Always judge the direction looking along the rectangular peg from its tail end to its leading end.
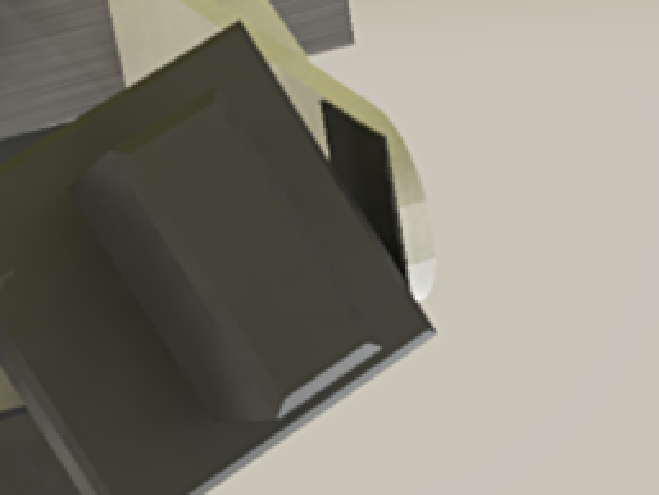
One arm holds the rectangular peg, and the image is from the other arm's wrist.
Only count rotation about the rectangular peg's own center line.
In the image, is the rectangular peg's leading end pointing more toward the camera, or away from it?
Toward
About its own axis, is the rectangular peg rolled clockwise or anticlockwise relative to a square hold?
Clockwise
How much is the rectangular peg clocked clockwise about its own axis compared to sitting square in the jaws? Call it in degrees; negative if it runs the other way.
16
